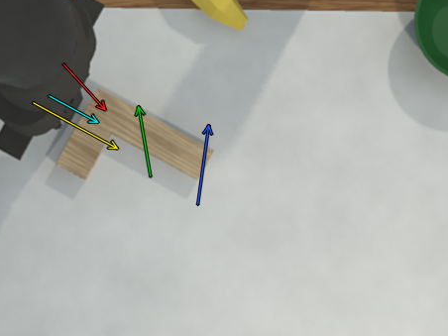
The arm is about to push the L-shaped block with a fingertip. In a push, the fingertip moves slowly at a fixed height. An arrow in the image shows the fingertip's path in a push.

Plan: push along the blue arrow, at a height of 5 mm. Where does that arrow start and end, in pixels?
From (197, 204) to (208, 125)

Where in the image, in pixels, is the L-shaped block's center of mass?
(129, 138)

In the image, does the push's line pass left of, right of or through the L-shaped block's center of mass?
Right of it

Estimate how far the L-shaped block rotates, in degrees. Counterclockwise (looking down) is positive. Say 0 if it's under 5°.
38
